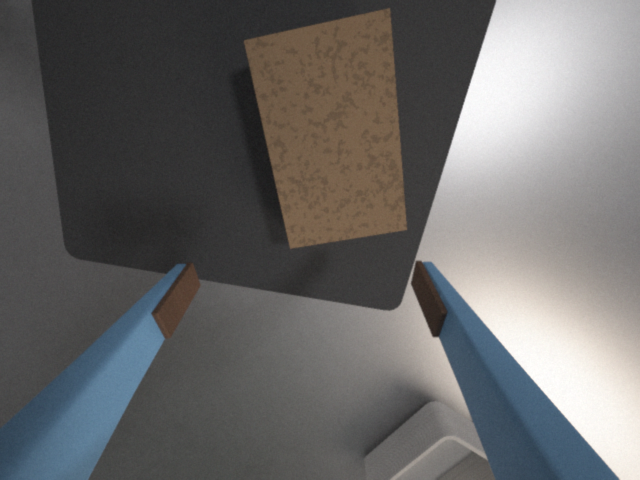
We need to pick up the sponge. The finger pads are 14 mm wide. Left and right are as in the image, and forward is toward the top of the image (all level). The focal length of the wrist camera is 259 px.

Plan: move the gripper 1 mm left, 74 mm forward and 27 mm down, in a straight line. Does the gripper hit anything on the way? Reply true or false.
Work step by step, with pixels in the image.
Path of the gripper's tip: (304, 272) to (302, 99)
Height above the table: 74 mm to 47 mm
Nothing is in the way.
Answer: false
